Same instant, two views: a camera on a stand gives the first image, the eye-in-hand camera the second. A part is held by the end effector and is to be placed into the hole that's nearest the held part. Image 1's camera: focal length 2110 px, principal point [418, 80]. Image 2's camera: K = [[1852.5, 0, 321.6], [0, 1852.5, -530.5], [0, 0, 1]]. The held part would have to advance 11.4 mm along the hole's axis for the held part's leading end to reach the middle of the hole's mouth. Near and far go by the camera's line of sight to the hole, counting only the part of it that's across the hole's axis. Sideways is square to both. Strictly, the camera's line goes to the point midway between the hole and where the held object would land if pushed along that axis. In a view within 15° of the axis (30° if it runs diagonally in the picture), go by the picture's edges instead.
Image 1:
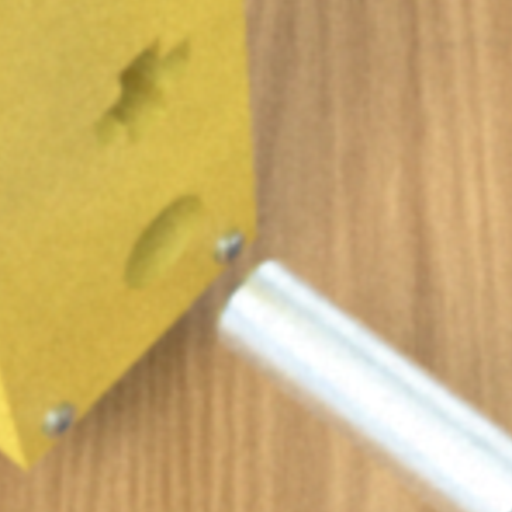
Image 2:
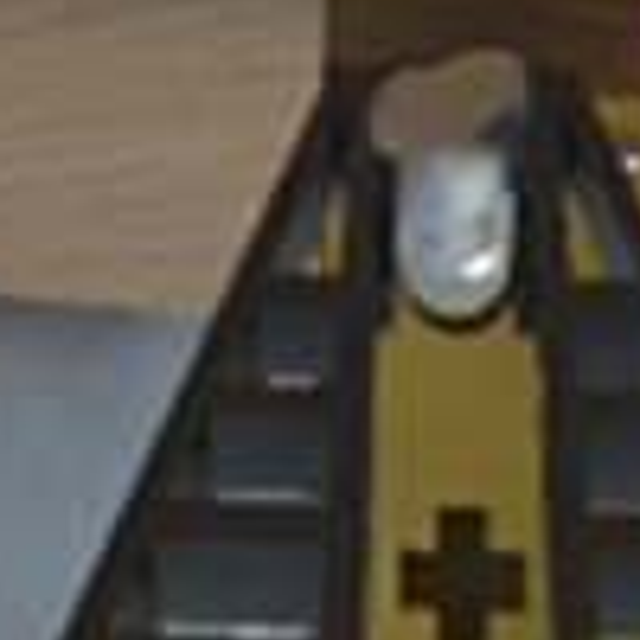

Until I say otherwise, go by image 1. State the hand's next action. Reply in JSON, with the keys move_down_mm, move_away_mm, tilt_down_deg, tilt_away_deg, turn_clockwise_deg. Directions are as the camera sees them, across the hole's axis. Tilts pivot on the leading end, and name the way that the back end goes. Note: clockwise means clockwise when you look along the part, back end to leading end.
{"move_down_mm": 0.6, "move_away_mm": -0.5, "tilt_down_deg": 0, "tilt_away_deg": 0, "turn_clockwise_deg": 0}

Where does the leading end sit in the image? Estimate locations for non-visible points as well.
[243, 296]

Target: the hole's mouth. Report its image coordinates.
[163, 241]

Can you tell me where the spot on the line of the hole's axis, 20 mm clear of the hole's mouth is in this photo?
[297, 343]

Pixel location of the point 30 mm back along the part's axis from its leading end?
[454, 456]

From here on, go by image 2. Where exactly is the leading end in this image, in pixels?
[453, 259]

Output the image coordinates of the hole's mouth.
[459, 273]

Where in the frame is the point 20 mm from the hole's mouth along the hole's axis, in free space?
[459, 253]

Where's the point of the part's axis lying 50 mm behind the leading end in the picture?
[451, 191]

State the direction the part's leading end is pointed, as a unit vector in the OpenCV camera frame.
[0.07, 0.49, 0.87]

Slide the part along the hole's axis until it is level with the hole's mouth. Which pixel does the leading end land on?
[453, 270]

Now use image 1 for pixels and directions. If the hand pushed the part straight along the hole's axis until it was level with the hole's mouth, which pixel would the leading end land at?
[167, 239]
